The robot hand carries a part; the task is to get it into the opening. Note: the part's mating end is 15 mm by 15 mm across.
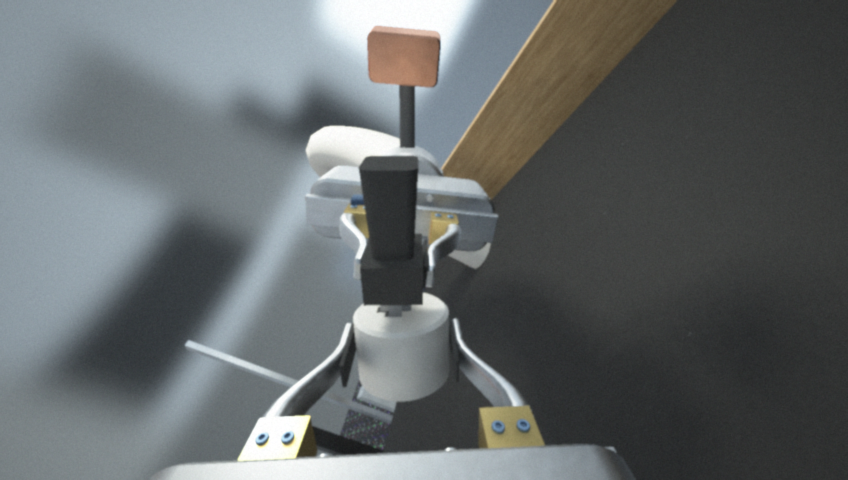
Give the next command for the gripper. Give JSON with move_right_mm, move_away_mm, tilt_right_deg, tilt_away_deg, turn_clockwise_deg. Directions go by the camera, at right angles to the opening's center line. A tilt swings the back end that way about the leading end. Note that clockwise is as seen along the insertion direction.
{"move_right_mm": -2.0, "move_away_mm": 2.0, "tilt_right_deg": -1, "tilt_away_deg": 12, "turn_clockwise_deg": 0}
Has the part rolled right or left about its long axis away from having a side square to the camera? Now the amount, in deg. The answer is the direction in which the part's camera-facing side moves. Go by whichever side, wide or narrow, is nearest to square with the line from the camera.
Left, 5°
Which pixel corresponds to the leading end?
(396, 307)
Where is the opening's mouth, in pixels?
(392, 309)
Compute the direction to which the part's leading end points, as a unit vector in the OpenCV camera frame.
[0.00, 0.89, 0.45]
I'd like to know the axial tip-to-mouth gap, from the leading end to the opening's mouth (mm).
1.8 mm
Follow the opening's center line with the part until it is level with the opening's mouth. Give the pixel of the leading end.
(396, 310)
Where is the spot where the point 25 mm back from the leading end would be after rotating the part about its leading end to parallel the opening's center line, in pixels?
(393, 259)
